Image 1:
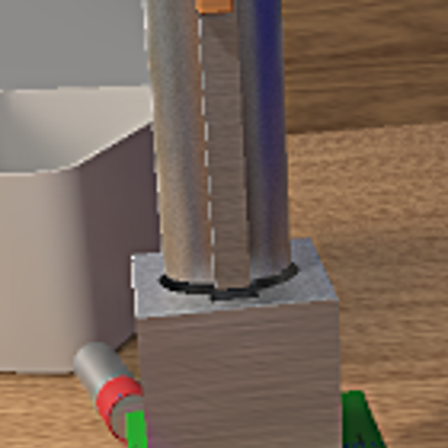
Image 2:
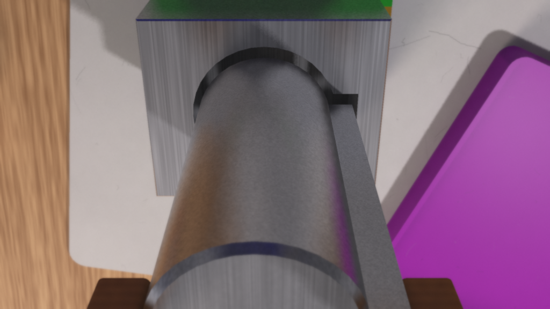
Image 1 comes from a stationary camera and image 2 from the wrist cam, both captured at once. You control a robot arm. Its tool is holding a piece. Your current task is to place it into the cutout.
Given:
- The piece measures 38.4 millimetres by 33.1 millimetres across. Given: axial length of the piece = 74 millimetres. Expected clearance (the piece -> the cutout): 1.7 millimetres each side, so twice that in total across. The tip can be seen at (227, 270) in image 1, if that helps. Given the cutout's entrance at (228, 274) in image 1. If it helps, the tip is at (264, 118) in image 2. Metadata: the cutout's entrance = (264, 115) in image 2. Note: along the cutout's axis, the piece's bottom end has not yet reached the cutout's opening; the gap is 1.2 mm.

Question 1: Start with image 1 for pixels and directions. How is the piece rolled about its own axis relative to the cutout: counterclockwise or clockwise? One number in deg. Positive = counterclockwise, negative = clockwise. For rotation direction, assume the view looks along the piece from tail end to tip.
0
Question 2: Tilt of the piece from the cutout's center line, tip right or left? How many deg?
0°
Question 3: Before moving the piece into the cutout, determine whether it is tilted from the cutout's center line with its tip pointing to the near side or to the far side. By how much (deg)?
0°
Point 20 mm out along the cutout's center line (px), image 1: (223, 194)
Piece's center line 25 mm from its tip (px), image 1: (221, 169)
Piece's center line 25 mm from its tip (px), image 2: (262, 167)
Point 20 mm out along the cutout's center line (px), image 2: (263, 153)
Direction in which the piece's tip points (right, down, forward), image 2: [0.00, -0.48, 0.88]
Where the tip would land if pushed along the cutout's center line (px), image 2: (264, 116)
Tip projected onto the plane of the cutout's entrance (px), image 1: (227, 274)
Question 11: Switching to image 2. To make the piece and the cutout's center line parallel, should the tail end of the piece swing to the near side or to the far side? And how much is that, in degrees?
0°
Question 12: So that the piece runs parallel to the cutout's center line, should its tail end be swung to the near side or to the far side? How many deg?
0°
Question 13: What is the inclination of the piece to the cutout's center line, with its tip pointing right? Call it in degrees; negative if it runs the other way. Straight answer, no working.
0
